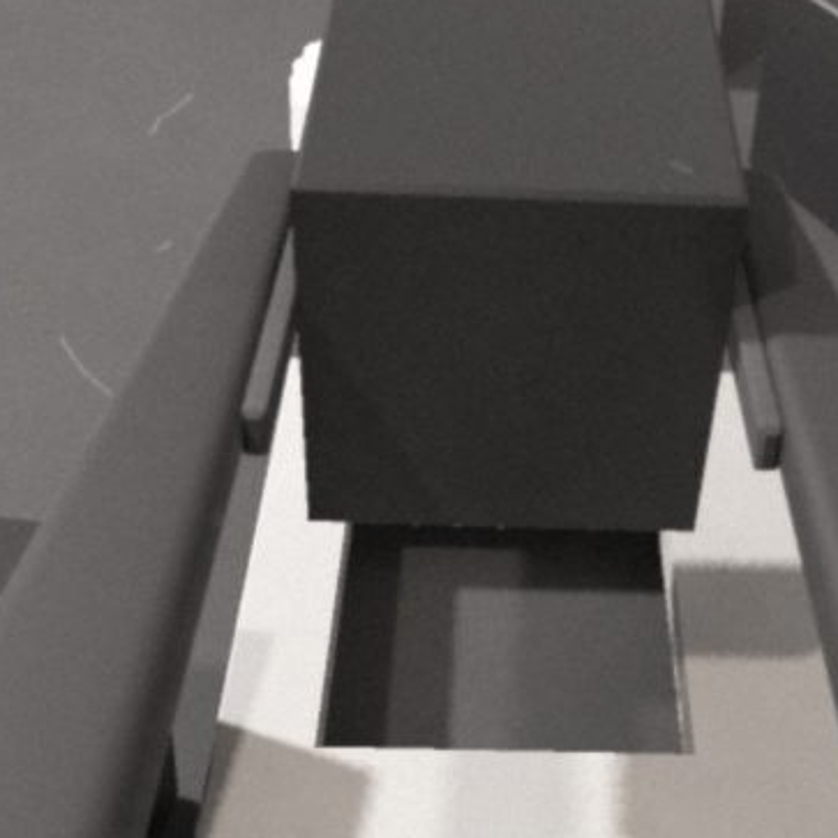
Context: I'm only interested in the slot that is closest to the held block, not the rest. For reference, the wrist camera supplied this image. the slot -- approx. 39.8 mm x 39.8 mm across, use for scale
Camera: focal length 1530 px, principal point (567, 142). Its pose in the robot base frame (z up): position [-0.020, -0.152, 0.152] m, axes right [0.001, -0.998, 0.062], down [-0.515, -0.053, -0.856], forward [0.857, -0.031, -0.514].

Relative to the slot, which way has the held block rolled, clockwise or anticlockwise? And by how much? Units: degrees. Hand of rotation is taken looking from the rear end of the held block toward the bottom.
0 degrees
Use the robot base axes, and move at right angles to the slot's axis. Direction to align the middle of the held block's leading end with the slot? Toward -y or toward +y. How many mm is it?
-y, 1.6 mm
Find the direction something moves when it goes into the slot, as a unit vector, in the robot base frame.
[0.00, 0.00, -1.00]
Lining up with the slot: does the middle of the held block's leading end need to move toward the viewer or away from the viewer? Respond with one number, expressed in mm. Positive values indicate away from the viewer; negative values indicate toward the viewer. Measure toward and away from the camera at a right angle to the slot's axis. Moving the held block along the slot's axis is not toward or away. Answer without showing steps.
1.4
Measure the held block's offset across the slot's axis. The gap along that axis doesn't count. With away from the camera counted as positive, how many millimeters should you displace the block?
1.4 mm
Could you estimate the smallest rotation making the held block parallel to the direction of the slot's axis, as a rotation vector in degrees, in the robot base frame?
[0, 5, 0]
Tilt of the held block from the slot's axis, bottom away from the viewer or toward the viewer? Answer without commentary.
away
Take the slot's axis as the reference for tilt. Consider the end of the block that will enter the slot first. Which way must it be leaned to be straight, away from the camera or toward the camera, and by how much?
Toward the camera, 5°
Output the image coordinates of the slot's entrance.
(507, 603)
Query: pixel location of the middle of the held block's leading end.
(504, 392)
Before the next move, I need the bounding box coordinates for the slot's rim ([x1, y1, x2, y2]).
[314, 477, 695, 754]
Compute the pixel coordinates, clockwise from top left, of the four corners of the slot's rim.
(351, 477), (665, 486), (695, 754), (314, 747)
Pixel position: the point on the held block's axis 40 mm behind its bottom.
(522, 70)
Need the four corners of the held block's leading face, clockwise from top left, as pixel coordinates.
(350, 274), (661, 285), (686, 531), (314, 521)
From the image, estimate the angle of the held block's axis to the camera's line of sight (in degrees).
45 degrees
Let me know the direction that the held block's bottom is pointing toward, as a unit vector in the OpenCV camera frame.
[-0.06, 0.81, 0.59]
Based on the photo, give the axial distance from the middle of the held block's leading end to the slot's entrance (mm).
32.8 mm
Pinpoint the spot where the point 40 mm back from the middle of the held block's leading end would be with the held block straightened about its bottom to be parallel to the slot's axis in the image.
(522, 50)
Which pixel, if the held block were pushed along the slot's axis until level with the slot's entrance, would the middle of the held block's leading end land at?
(493, 612)
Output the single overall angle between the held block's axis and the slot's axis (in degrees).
5 degrees
